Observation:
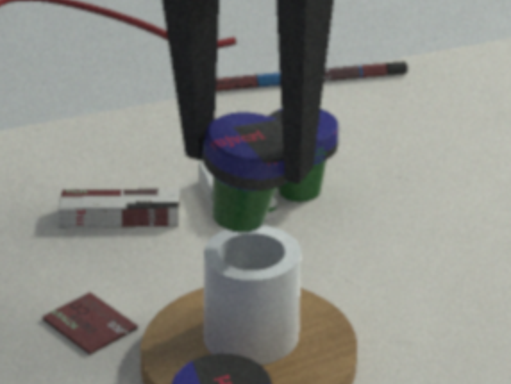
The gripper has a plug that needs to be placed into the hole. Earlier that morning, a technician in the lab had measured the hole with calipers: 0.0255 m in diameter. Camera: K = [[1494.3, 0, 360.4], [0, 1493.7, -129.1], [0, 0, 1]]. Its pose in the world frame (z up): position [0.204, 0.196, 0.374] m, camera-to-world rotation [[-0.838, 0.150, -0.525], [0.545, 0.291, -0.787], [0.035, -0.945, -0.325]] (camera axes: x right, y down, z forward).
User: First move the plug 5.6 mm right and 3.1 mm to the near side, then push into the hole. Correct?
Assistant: Not yet. Tilt the plug's top 9° left and 3° to the far side, pivoting on its leading end. Then make that move, and slide it straight in.

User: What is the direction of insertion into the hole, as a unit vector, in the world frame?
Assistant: [0.00, 0.00, -1.00]

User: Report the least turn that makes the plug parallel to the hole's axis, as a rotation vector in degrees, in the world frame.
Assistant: [6, 6, 0]

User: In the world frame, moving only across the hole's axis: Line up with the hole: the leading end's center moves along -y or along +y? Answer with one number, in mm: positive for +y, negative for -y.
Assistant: 5.4
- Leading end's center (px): (238, 217)
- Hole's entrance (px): (252, 251)
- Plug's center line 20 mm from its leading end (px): (246, 172)
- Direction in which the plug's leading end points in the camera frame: [-0.19, 0.92, 0.35]
